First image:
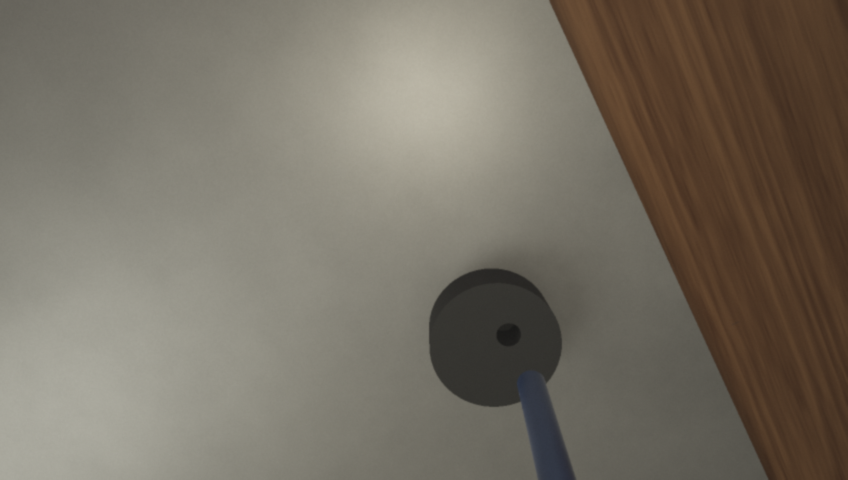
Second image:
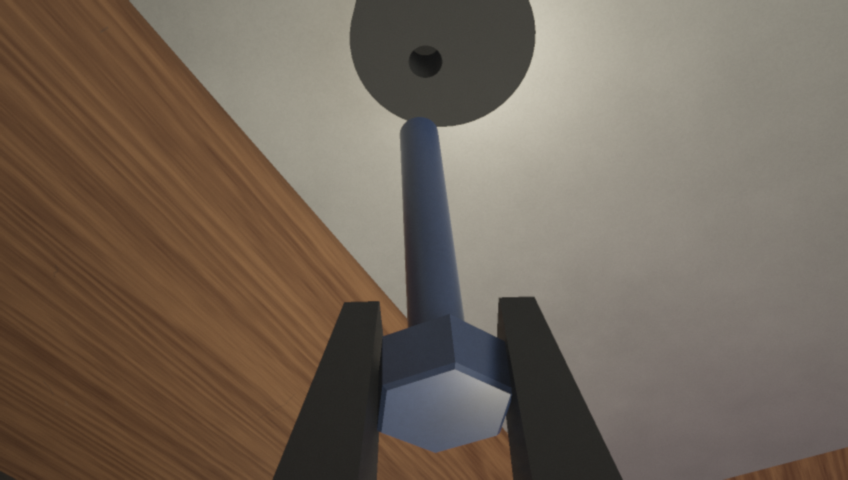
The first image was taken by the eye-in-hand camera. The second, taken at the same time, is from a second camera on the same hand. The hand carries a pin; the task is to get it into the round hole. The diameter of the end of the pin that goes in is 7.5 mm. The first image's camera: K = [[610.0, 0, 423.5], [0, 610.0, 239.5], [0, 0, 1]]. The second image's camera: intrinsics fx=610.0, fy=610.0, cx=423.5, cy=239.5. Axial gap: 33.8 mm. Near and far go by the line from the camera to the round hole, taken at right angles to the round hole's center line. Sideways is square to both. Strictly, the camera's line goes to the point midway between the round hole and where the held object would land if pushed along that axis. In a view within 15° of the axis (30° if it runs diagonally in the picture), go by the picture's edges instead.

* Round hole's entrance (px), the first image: (508, 334)
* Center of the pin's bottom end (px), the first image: (531, 383)
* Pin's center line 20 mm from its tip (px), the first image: (541, 422)
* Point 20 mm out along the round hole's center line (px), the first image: (518, 361)
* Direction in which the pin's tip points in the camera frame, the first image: [0.05, -0.23, 0.97]
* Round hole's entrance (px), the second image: (425, 61)
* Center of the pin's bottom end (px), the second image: (419, 134)
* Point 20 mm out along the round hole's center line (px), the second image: (426, 101)
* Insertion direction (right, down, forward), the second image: [0.00, -0.64, 0.77]
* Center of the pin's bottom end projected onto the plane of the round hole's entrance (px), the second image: (419, 62)
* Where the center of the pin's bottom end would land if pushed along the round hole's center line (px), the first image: (513, 334)

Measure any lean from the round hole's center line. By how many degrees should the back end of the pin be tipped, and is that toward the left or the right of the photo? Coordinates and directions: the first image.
2.6°, toward the right.

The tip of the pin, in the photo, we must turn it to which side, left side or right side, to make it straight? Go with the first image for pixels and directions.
left

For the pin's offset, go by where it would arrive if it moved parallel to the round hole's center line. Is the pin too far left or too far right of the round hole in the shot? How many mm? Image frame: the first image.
Right, 1.3 mm
